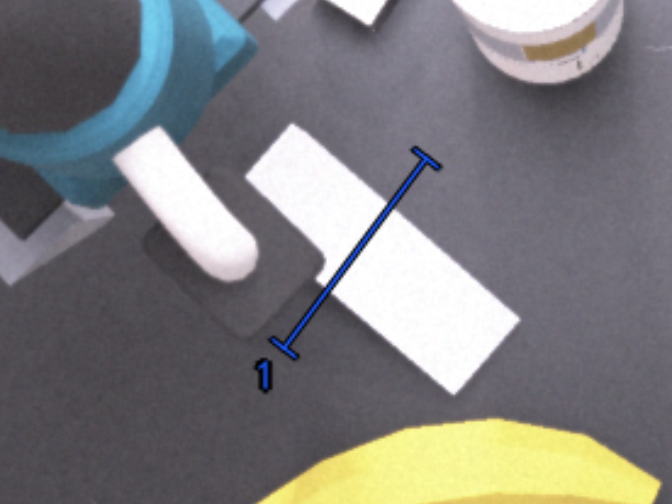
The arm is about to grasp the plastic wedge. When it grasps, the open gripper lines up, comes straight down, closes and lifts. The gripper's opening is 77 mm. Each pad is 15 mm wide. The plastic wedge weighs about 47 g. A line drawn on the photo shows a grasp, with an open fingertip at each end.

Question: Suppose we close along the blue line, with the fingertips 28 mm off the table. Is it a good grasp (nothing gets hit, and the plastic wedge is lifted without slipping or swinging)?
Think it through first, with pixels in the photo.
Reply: Open fingertips: [284, 348] and [426, 158]
Way in: clear.
Between the pads: nothing. They close 8 mm short of it.
Answer: No
